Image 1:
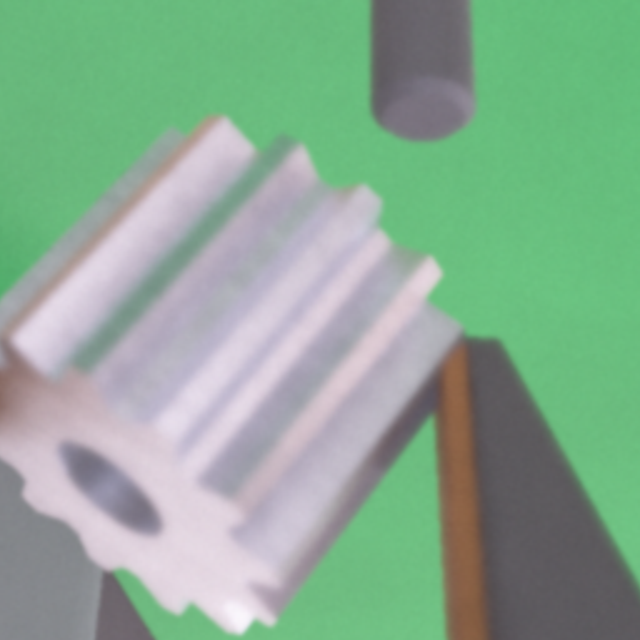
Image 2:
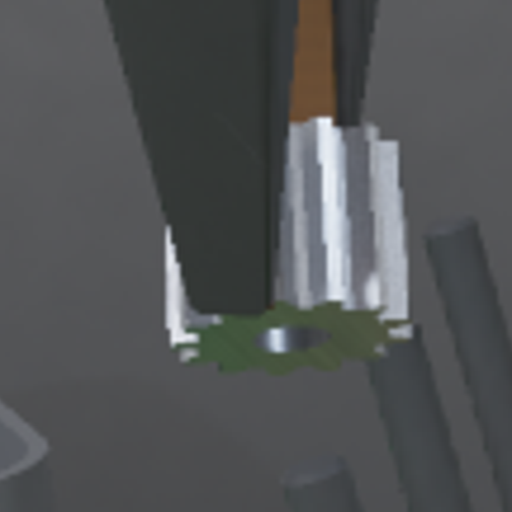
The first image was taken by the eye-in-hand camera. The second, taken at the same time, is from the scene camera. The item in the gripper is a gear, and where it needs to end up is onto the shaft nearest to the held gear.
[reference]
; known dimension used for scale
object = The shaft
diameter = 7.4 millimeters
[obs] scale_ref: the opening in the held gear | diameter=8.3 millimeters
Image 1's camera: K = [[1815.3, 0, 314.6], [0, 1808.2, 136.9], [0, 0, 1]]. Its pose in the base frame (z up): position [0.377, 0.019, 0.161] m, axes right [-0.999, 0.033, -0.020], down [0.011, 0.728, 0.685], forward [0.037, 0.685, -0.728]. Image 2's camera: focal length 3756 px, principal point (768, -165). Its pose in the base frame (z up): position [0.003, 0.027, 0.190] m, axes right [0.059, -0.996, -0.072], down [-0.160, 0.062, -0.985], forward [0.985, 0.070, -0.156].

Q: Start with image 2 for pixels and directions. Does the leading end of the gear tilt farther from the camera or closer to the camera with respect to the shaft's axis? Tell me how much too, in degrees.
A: 32° closer
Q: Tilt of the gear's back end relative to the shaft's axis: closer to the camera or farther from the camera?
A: farther
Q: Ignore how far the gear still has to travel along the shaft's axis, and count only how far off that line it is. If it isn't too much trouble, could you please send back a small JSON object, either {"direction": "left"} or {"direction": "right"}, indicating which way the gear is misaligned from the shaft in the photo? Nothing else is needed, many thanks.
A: {"direction": "right"}
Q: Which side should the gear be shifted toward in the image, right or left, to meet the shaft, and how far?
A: Left, 1.7 mm
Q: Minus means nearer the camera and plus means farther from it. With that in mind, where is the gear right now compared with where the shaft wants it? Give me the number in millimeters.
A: +8.1 mm
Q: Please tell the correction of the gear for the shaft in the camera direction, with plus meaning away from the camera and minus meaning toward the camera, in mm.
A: -8.1 mm
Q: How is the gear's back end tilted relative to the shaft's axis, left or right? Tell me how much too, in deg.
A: 13° right
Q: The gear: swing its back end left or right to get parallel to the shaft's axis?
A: left
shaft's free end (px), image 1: (423, 118)
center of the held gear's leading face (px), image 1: (302, 264)
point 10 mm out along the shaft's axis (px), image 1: (426, 239)
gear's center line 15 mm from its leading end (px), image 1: (164, 425)
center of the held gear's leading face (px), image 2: (292, 338)
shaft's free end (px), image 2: (312, 464)
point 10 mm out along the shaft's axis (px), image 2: (285, 375)
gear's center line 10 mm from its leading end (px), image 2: (287, 250)
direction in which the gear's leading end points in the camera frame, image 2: [0.11, 0.90, -0.42]
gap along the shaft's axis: 11.6 mm
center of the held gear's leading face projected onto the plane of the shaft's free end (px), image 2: (322, 440)
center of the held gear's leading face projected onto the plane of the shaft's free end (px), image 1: (305, 123)
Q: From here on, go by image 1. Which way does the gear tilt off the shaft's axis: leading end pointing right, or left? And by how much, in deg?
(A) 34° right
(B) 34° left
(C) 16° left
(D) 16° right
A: A
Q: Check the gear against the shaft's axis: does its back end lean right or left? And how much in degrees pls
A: 34° left
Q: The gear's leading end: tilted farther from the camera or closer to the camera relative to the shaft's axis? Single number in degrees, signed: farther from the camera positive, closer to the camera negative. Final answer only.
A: 5
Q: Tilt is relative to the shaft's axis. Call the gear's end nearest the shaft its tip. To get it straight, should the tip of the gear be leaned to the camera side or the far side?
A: Lean it 5° to the camera side.
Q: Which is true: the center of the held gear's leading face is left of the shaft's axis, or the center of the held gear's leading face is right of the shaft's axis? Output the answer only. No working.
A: left
